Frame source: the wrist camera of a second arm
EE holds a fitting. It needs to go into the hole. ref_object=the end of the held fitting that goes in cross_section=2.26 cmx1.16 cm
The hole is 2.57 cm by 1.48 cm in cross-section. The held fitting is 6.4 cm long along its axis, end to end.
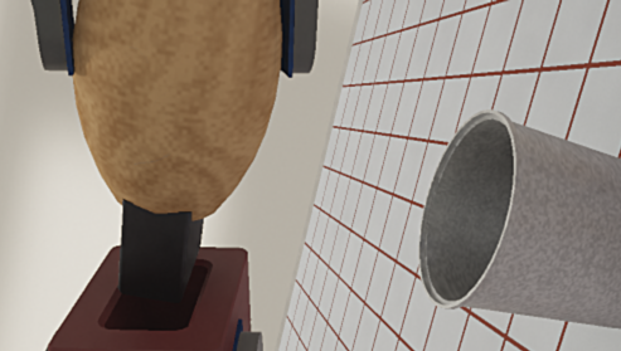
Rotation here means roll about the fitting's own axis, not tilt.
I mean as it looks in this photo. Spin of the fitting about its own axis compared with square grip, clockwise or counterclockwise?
Clockwise
